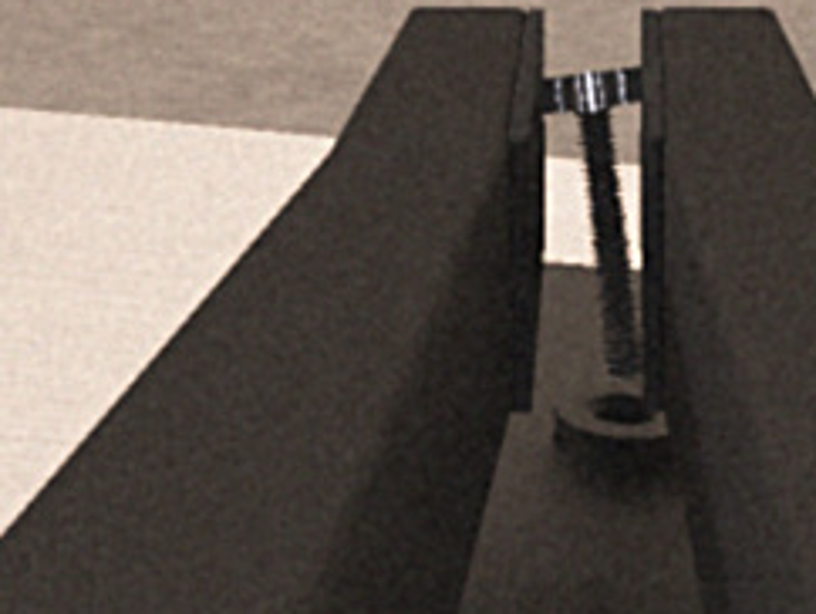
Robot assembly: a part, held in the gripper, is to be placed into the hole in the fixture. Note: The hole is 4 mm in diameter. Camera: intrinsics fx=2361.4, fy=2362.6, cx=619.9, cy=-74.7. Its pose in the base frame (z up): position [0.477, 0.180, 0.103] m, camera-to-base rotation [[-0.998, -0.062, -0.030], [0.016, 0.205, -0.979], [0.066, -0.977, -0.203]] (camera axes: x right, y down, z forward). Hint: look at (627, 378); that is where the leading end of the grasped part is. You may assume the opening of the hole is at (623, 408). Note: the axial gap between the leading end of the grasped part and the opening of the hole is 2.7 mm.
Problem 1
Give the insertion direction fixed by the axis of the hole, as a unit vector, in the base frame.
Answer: [0.00, 0.00, -1.00]
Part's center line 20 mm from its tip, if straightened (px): (647, 95)

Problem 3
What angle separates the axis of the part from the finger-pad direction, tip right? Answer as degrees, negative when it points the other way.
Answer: 7
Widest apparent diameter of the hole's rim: 58 px
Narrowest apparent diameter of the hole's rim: 23 px

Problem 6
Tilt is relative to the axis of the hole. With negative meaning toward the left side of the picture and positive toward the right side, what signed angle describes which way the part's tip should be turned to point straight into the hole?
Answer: -11°

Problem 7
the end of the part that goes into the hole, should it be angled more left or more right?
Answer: left

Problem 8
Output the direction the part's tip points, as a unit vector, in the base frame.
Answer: [-0.18, 0.25, -0.95]
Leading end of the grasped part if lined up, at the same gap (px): (626, 372)
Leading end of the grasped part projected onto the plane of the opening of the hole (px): (624, 415)

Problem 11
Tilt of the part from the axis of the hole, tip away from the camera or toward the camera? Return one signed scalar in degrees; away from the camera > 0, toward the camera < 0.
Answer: -15

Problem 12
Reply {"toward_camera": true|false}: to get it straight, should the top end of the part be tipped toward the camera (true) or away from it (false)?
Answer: {"toward_camera": true}

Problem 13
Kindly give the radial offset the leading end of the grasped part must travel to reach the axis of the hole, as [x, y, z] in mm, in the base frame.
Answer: [0.0, -1.0, 0.0]

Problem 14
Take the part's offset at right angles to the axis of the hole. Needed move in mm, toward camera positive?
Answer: -1 mm

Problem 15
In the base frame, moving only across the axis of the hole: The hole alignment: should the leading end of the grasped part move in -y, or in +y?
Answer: -y
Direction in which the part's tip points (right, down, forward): [0.13, 0.99, -0.05]
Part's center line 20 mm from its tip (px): (590, 85)
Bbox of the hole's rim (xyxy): [594, 397, 652, 420]
